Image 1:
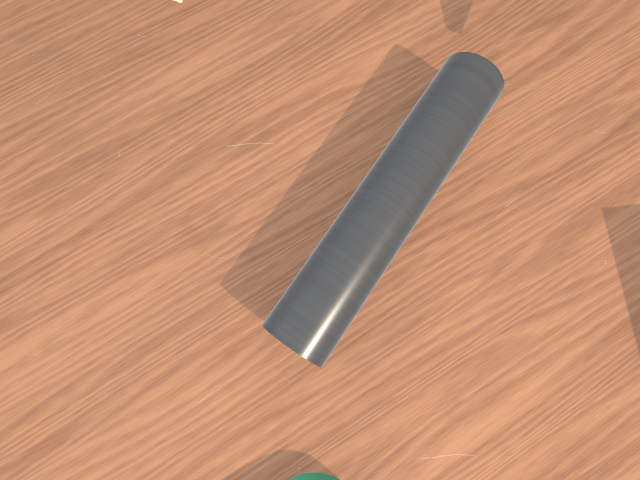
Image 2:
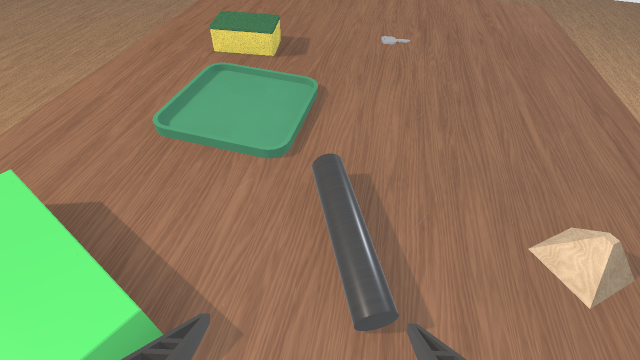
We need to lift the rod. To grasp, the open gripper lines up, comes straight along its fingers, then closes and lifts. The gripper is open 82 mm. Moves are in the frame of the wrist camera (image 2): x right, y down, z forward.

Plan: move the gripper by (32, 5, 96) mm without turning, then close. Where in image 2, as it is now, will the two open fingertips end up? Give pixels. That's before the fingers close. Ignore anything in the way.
(301, 267) and (416, 273)

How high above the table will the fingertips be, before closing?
20 mm

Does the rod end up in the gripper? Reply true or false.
true
